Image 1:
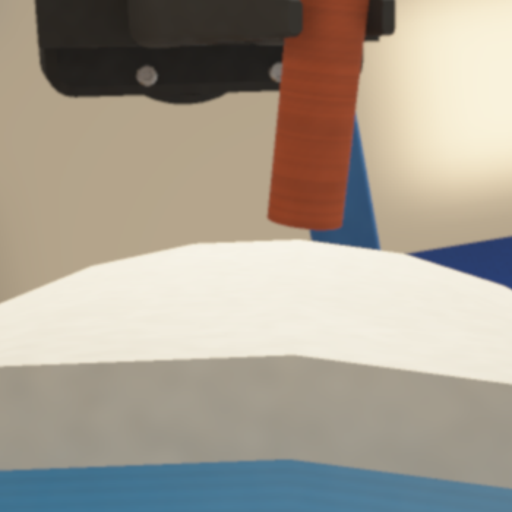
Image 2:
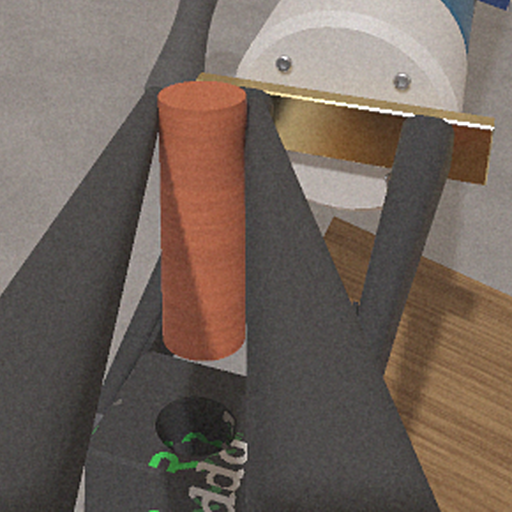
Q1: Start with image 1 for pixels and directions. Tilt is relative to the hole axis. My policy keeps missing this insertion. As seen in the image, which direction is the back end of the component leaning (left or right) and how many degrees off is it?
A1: Right, 3.4 degrees

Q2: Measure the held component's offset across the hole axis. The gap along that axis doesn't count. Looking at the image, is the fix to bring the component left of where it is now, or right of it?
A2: The fix is to bring it right.

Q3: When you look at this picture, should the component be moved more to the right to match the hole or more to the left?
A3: right

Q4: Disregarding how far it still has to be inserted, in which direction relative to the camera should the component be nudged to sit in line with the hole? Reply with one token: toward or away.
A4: toward

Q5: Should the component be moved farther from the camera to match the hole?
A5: No
